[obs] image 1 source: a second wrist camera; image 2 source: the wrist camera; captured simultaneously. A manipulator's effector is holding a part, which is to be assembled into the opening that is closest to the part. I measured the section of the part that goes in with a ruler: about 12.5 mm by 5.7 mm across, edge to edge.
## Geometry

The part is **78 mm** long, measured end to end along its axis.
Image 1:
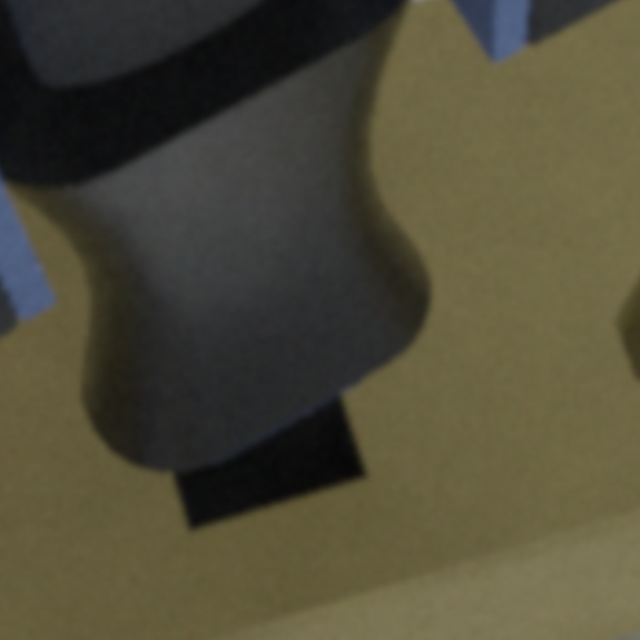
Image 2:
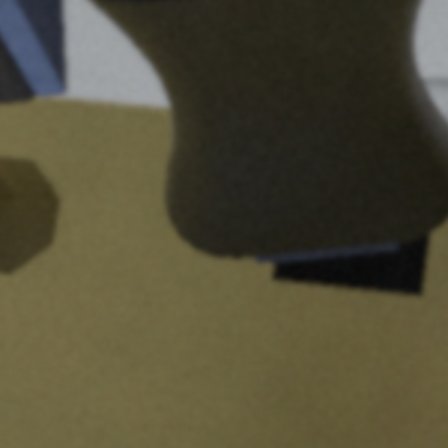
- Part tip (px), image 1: [268, 393]
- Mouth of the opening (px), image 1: [265, 460]
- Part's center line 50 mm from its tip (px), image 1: [189, 50]
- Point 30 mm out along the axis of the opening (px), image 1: [226, 312]
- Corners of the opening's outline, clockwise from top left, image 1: [162, 443], [340, 389], [368, 477], [188, 532]
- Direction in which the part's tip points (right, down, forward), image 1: [0.10, 0.26, 0.96]
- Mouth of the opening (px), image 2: [351, 251]
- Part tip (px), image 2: [325, 228]
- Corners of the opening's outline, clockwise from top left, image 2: [282, 206], [432, 221], [422, 296], [271, 280]
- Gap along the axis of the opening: 9.8 mm
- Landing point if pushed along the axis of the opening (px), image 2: [333, 264]
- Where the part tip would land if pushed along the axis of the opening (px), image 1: [278, 437]
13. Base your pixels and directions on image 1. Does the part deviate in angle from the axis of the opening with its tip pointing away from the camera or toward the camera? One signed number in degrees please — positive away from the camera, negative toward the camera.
0
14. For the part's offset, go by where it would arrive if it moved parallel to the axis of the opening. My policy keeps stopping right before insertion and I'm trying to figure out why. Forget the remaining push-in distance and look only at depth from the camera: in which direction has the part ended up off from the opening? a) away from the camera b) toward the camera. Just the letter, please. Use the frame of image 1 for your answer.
a
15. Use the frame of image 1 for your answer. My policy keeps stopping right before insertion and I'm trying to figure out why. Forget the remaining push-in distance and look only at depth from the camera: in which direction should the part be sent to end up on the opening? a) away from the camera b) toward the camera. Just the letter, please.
b
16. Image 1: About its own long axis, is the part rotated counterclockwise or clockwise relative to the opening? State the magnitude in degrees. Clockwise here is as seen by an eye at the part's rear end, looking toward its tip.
Counterclockwise, 13°
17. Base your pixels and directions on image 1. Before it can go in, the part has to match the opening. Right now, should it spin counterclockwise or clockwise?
clockwise
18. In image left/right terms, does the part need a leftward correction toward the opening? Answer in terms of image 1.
Yes
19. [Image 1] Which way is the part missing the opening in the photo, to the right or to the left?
It's missing it to the right.
